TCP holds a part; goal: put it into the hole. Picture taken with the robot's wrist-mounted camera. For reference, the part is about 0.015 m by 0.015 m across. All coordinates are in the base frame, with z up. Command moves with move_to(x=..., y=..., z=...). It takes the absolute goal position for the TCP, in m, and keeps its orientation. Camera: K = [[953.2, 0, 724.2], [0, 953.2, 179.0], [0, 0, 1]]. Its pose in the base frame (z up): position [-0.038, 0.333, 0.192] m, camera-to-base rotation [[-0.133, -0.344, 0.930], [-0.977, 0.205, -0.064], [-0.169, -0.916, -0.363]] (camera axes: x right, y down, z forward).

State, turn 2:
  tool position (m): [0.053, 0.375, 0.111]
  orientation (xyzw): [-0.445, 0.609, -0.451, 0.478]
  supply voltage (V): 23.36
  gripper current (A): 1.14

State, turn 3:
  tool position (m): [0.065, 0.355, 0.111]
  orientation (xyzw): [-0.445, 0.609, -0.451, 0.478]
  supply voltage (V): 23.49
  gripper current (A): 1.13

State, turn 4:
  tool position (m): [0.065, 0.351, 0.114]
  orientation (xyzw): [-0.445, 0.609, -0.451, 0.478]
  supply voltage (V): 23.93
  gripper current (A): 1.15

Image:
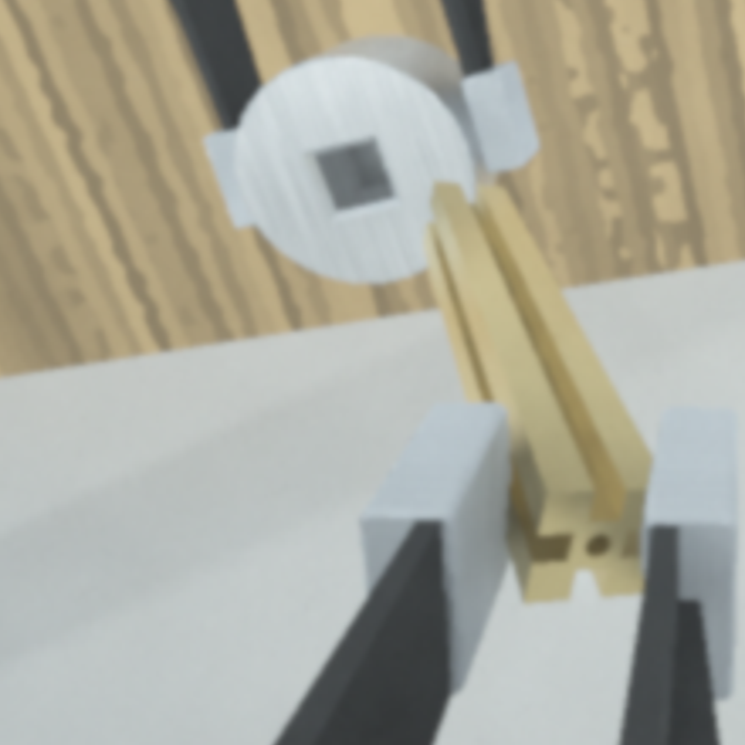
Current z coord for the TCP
0.114
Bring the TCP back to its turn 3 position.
move_to(x=0.065, y=0.355, z=0.111)
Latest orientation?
[-0.445, 0.609, -0.451, 0.478]
